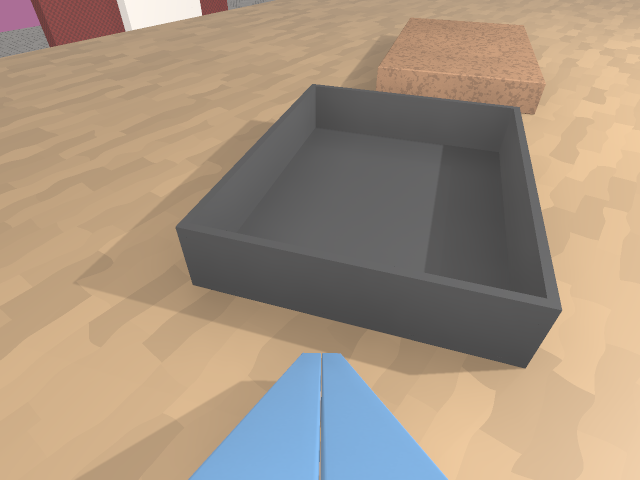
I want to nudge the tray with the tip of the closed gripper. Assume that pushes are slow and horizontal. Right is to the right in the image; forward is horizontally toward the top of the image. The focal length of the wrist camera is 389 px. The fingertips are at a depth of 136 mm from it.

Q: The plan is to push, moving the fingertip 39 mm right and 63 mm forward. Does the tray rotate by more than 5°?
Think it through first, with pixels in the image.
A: The push goes from (321, 377) to (403, 255).
In the image, it goes mostly up.
The center of mass is at (383, 191).
The push's line passes right of the center of mass.
Pushing up, right of the center of mass, turns it counterclockwise.
Answer: Yes

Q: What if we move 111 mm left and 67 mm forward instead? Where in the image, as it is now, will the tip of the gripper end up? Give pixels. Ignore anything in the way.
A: (90, 248)
